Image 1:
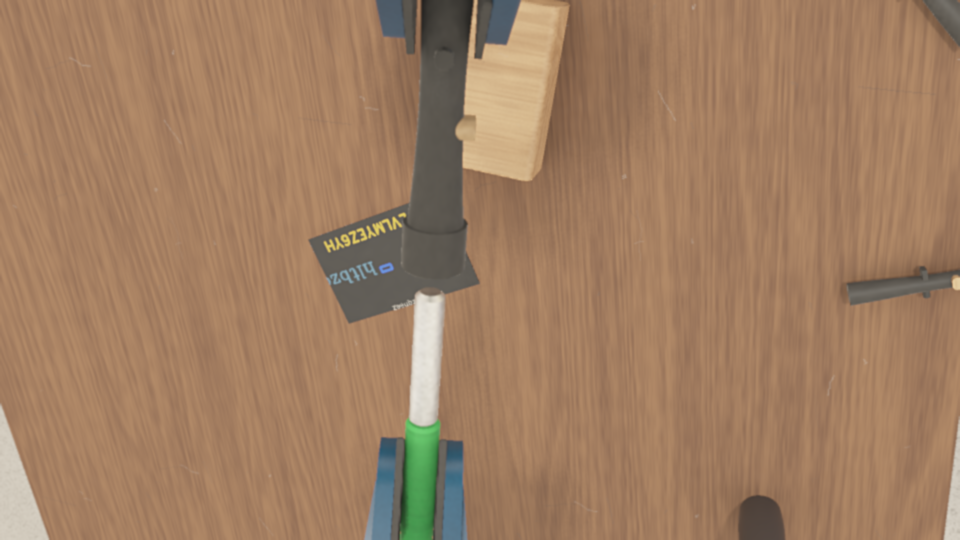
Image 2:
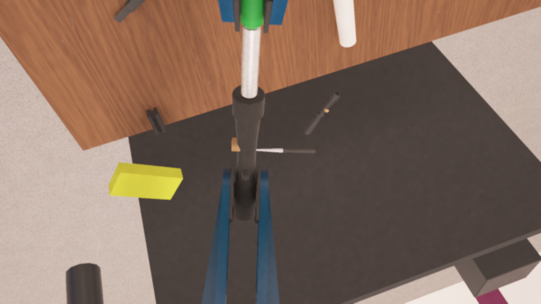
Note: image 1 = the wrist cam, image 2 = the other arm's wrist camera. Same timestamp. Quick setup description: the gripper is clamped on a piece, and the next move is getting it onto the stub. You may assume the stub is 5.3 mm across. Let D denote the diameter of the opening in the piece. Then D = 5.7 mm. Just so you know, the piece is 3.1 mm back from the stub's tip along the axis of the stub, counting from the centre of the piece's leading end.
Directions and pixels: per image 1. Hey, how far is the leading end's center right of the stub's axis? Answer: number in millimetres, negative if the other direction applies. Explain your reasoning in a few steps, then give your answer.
Leading end at (433, 266), stub at (430, 291)
Gap along the axis ≈ 3.1 mm
Pushed straight on, it lands at (432, 282)
Its miss has a component of 0.8 px right
Scale that way ≈ 5.74 px/mm
Offset = 0.8 / 5.74 = 0.1 mm
Final answer: +0.1
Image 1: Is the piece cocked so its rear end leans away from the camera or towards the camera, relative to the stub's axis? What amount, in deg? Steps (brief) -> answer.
Leading end at (433, 266)
30 mm back along its center line: (442, 96)
If it were straight, that would be at (443, 95)
The difference has a component of 0.8 px towards the camera
At about 1.32 px/mm, that's 0.8 / 1.32 = 0.6 mm
Its rear end leans asin(0.6 / 30) = 1° that way, so its leading end points away from the camera
Final answer: 1 deg towards
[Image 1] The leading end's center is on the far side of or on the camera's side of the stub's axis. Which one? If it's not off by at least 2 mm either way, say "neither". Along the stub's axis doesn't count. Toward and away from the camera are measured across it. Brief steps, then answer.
Image 1: leading end at (433, 266), stub at (430, 291)
Image 2: leading end at (248, 93), stub at (249, 94)
Let g be the gap along the axis, d the offset away from image 1's camera, and s the offset to the right in image 1
s ≈ 0.1 mm
In image 1 it looks 4.5 mm out along the axis: 0.9 g + 0.44 d = 4.5
In image 2 it looks -0.2 mm out along the axis: 0.75 g - 0.66 d = -0.2
Solving: g = 3.1 mm, d = 3.8 mm
Final answer: far side
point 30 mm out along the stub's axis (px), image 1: (440, 120)
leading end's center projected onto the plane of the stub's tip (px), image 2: (248, 86)
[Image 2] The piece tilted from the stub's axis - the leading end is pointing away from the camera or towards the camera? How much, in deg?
1 deg away
